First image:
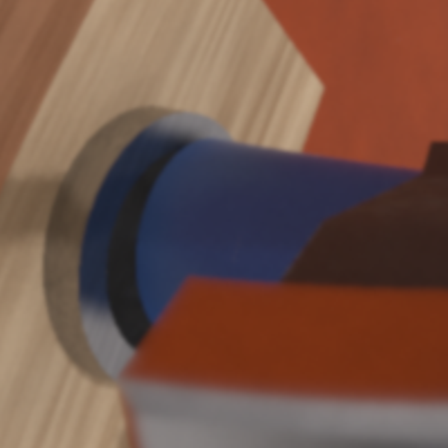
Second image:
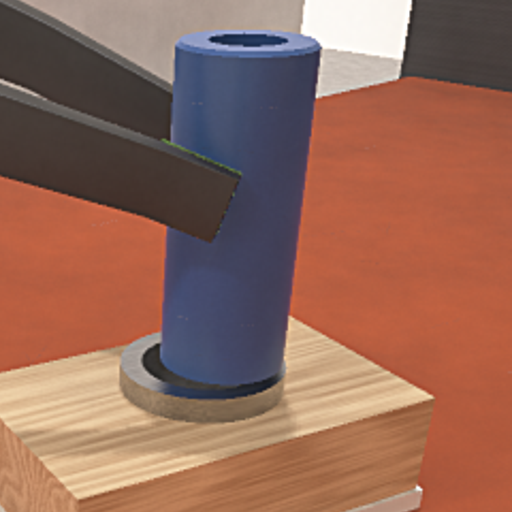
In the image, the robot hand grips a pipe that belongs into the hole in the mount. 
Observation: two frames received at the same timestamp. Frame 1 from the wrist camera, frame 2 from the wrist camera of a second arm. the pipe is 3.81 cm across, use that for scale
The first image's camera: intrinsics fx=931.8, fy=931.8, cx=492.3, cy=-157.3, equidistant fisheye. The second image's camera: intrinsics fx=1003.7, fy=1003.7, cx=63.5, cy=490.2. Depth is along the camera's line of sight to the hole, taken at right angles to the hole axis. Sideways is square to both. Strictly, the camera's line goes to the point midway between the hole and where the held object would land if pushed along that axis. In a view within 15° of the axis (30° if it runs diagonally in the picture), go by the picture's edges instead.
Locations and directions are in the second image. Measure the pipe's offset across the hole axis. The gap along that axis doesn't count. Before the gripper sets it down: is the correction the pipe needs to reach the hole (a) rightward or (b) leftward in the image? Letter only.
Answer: b
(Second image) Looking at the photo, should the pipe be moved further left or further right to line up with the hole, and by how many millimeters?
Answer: Further left, 5.7 mm
